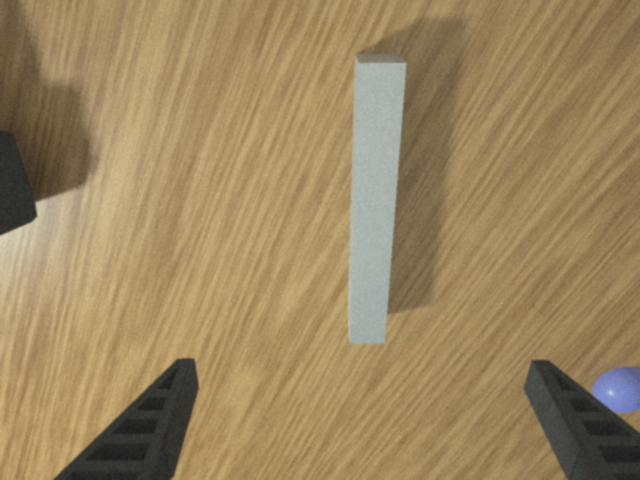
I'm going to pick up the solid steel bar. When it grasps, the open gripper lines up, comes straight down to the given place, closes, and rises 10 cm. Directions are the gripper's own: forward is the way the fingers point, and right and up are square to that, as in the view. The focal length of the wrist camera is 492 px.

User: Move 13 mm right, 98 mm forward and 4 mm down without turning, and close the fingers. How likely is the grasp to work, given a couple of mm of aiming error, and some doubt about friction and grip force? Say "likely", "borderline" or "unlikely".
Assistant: borderline
